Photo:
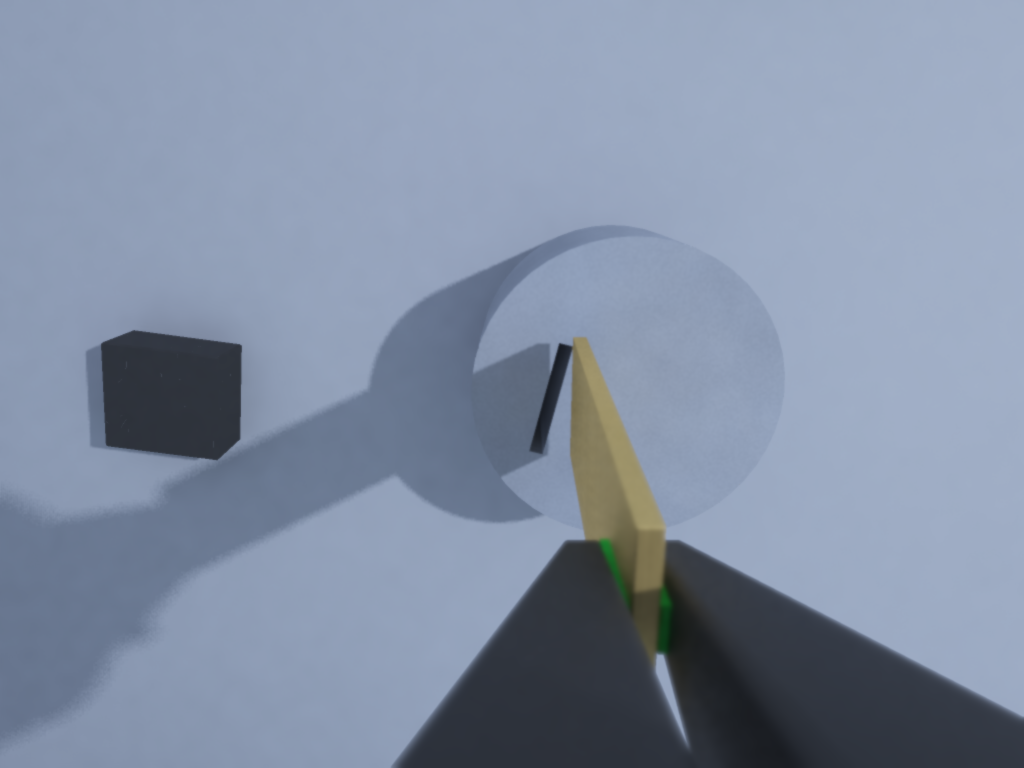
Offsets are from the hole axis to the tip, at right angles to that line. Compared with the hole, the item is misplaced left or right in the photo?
Right

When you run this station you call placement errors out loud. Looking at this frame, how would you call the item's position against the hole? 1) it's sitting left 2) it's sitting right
2

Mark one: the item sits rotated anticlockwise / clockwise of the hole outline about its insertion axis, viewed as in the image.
anticlockwise

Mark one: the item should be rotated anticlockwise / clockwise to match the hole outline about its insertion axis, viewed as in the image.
clockwise

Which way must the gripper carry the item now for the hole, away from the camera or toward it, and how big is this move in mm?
Away from the camera, 2.6 mm.

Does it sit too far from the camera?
No.
